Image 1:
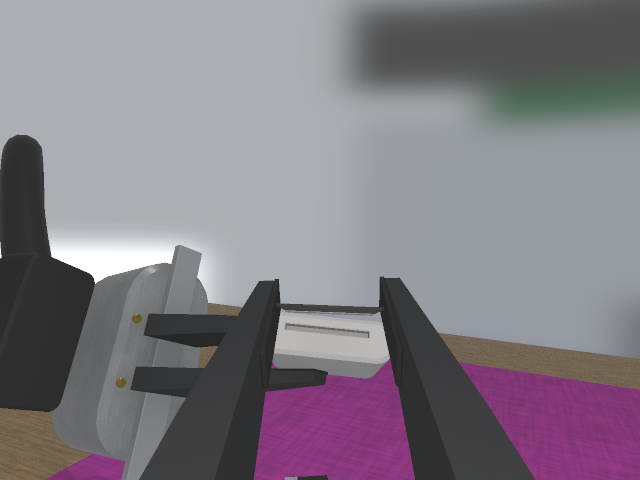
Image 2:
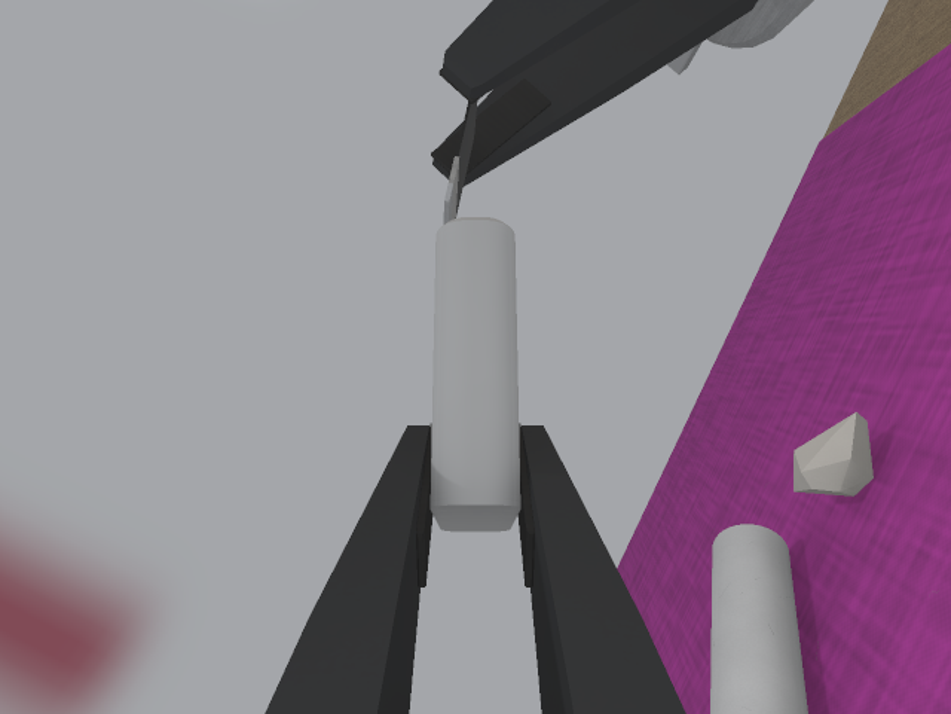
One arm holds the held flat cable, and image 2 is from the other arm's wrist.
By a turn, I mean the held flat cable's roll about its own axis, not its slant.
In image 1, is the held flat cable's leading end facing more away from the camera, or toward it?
Away
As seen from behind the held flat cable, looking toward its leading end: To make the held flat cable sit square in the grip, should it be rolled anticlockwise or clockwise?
Anticlockwise
